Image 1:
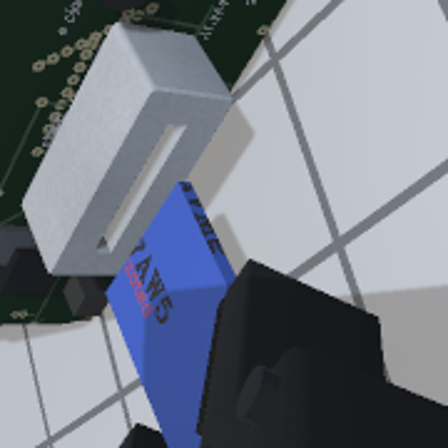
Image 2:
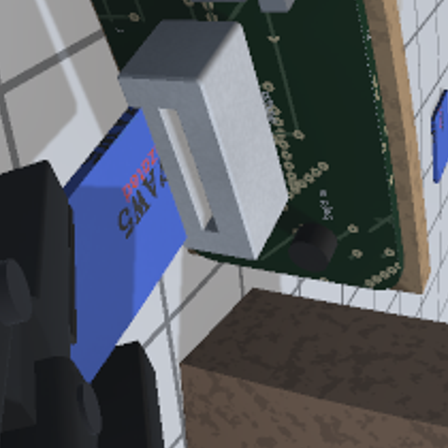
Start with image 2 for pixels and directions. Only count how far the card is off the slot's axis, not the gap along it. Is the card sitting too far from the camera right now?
No

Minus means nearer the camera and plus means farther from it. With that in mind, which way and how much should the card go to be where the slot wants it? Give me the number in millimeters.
+2.5 mm

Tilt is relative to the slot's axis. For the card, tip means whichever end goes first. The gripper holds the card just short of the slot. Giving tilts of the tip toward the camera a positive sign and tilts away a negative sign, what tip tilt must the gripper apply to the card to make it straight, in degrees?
+3°

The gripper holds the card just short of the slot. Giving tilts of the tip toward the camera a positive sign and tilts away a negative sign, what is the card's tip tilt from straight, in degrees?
-3°

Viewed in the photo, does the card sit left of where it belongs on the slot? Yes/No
Yes
